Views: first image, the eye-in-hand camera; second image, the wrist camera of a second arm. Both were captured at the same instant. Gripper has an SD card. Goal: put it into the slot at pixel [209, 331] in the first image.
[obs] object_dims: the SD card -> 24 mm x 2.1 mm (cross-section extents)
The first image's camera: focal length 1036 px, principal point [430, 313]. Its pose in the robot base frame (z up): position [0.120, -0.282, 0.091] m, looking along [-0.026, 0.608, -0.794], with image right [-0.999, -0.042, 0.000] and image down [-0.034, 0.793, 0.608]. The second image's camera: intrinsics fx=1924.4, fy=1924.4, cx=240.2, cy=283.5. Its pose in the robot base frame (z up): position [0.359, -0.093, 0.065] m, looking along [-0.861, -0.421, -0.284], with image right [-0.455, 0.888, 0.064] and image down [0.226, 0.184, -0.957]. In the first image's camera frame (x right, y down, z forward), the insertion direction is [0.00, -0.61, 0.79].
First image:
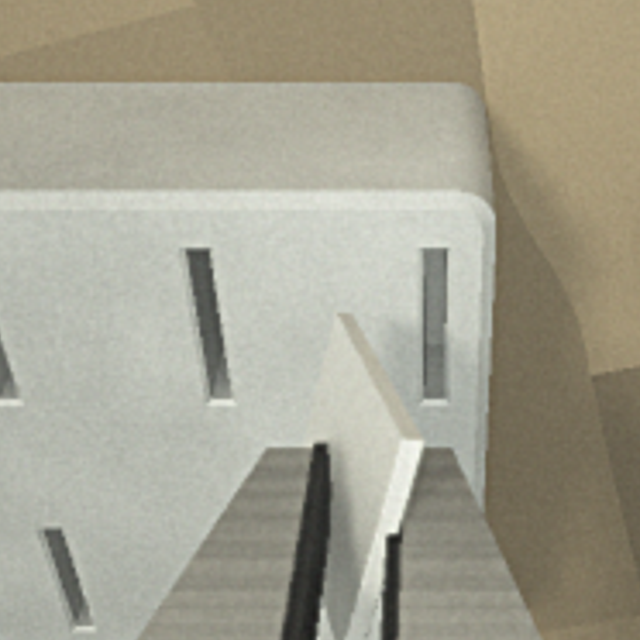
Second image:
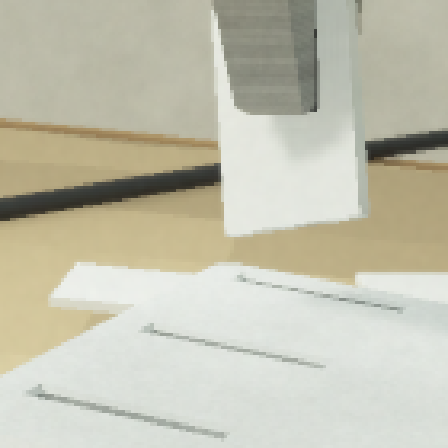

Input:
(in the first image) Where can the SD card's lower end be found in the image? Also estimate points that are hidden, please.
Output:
[320, 404]

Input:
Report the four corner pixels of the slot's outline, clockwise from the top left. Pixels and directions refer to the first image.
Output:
[184, 252], [208, 252], [232, 402], [210, 402]

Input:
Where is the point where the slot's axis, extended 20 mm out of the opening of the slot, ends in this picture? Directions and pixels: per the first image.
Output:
[180, 440]

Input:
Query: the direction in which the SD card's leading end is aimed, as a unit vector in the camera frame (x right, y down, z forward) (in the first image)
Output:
[-0.27, -0.36, 0.89]

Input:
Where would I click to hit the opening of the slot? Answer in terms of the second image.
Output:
[234, 345]

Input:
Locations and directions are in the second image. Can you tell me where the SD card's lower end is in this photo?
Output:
[295, 227]

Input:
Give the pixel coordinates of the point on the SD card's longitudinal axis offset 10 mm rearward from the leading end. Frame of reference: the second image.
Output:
[291, 153]

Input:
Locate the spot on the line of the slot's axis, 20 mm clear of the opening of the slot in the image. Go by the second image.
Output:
[244, 195]

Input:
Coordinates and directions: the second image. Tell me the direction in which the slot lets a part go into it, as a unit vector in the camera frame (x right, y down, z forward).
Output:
[-0.06, 0.96, 0.28]

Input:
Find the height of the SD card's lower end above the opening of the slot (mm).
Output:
12.7 mm

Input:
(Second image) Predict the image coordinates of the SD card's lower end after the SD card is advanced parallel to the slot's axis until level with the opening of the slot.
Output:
[288, 316]

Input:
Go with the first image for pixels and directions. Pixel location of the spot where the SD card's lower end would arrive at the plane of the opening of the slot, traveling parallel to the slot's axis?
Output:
[329, 338]

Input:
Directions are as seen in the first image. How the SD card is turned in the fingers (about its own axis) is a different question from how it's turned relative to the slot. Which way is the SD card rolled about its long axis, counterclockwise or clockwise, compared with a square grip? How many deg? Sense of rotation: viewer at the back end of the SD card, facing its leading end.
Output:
clockwise, 16 deg

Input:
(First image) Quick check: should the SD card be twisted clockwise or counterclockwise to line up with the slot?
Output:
counterclockwise

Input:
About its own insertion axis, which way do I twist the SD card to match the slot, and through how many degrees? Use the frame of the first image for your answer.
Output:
Counterclockwise, through 18 degrees.

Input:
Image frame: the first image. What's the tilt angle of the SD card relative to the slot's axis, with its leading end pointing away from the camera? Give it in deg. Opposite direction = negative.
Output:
+19

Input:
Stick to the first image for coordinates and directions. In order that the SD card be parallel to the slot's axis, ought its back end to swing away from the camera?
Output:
yes

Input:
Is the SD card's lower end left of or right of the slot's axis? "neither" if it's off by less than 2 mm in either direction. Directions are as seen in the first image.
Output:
right

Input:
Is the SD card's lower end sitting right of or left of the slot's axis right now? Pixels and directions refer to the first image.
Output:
right
